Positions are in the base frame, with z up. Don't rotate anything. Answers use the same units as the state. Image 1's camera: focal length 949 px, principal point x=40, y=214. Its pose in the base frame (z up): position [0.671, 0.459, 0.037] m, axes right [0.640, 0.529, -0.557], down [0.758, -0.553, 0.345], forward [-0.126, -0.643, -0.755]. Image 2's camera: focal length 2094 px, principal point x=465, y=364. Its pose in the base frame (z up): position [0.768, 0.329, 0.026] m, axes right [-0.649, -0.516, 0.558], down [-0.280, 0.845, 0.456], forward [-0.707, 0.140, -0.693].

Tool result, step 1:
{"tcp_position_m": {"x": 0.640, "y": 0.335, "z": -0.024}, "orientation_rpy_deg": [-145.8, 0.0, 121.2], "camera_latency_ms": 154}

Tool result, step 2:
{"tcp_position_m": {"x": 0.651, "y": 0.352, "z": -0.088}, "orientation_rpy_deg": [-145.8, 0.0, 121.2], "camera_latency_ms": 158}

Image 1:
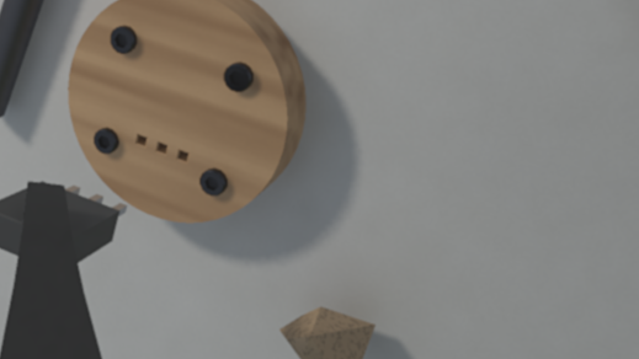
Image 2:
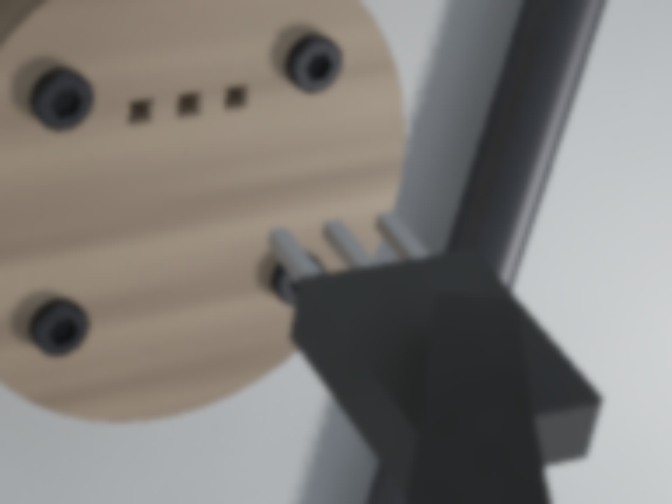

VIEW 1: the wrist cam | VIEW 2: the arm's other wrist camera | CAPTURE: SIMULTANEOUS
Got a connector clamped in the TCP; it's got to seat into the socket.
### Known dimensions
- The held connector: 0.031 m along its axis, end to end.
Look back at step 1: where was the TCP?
{"x": 0.640, "y": 0.335, "z": -0.024}
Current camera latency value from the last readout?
158 ms
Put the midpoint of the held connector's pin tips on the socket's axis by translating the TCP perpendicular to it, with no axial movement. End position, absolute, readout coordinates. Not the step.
{"x": 0.649, "y": 0.352, "z": -0.088}
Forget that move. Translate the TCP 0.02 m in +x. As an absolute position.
{"x": 0.671, "y": 0.352, "z": -0.088}
